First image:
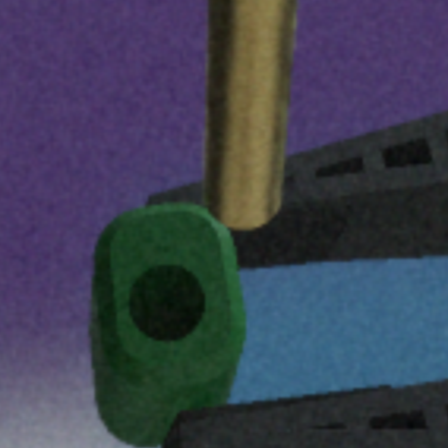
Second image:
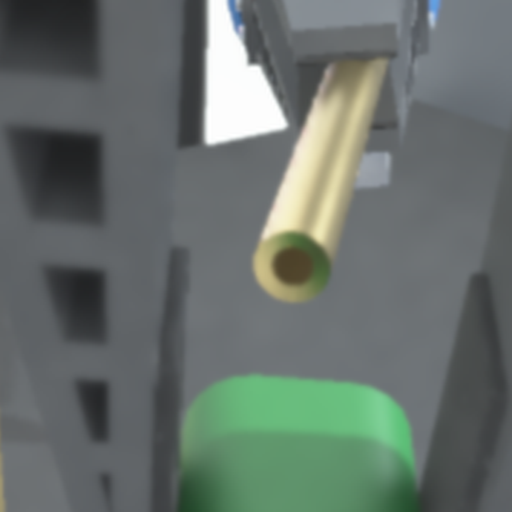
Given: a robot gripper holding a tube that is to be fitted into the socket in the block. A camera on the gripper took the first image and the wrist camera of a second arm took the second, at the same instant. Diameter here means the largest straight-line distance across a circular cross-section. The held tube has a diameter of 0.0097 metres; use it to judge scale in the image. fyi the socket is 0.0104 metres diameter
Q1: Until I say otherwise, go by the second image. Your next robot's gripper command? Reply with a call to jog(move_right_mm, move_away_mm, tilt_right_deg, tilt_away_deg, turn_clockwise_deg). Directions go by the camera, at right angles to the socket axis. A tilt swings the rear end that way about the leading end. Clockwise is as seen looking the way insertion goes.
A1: jog(-2.3, 7.6, -9, -4, 0)
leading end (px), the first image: (242, 193)
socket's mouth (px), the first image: (167, 302)
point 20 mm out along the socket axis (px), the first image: (177, 239)
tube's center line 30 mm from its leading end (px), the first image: (250, 34)
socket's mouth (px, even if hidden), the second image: (274, 445)
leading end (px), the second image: (292, 266)
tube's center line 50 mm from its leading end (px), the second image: (337, 128)
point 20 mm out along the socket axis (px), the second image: (274, 349)
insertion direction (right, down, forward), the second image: [0.02, 0.65, -0.76]
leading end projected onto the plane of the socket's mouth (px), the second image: (294, 389)
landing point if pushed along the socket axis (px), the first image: (221, 283)
